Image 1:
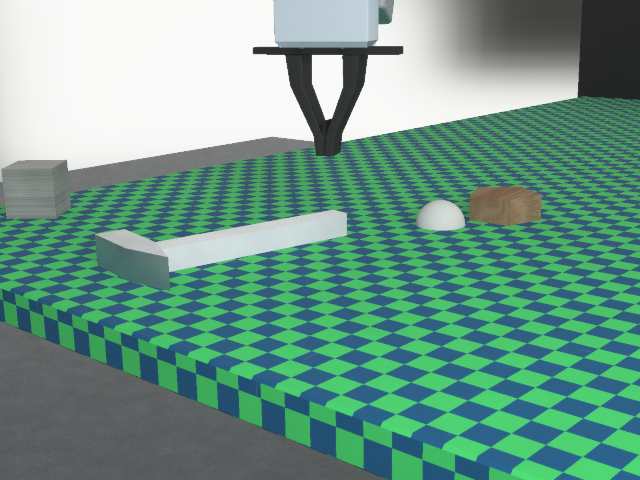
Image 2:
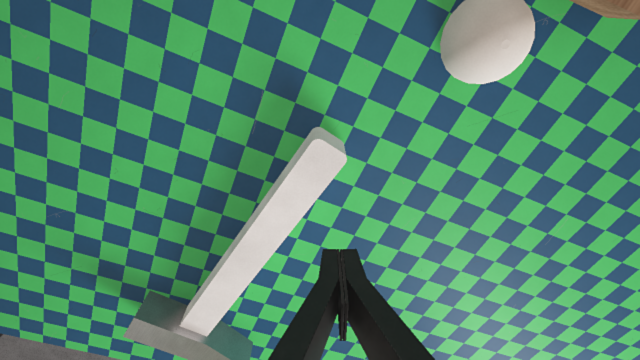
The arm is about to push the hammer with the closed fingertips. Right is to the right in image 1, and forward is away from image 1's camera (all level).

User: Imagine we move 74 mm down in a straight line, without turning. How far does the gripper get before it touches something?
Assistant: About 56 mm
